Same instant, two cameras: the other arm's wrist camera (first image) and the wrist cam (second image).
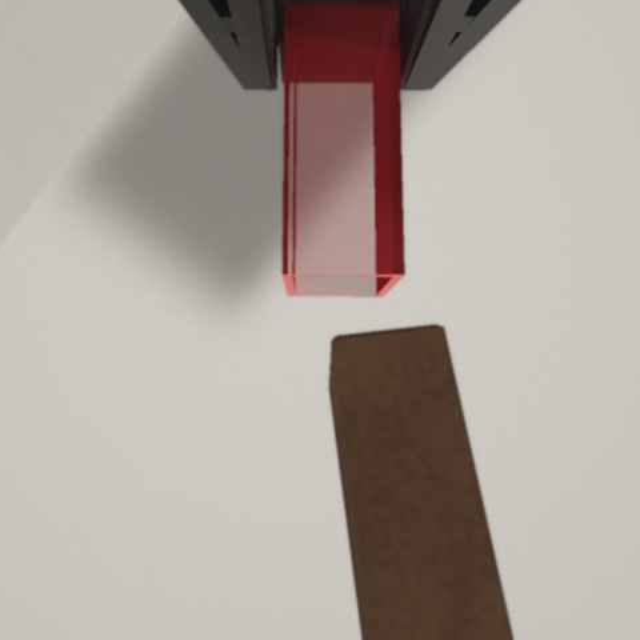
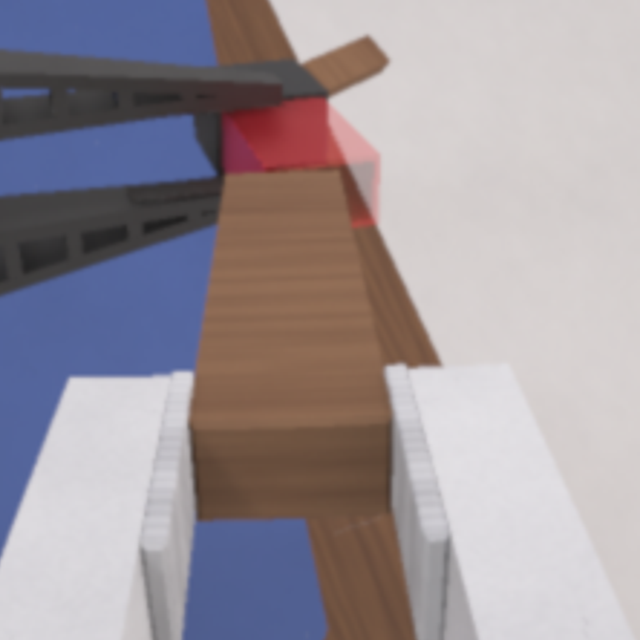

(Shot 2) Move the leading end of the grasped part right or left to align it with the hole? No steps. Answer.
right
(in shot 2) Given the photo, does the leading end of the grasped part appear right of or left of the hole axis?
left
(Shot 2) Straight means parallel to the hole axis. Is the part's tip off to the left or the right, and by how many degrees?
The right, 15°
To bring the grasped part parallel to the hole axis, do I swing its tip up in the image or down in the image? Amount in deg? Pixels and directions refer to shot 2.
7° up
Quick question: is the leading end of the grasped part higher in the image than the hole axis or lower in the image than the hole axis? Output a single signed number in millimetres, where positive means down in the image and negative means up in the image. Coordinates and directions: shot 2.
-4
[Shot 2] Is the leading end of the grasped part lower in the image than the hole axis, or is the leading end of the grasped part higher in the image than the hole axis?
higher
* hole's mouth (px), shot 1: (338, 287)
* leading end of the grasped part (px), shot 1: (378, 355)
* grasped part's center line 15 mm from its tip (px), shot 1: (400, 483)
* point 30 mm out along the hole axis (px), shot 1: (339, 508)
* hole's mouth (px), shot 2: (323, 196)
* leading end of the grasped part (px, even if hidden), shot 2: (283, 203)
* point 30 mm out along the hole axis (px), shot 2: (377, 263)
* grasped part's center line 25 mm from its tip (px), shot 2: (284, 249)
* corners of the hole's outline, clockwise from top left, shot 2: (271, 173), (374, 160), (373, 219), (272, 233)
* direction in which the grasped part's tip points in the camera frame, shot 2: [-0.03, -0.29, 0.96]
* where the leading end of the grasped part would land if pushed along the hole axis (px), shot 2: (269, 183)
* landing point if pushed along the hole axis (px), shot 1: (377, 275)
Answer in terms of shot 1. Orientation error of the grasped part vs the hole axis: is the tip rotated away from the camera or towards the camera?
away
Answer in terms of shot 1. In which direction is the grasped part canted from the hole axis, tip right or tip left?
left
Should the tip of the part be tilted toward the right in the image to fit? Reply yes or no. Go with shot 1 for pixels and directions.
yes
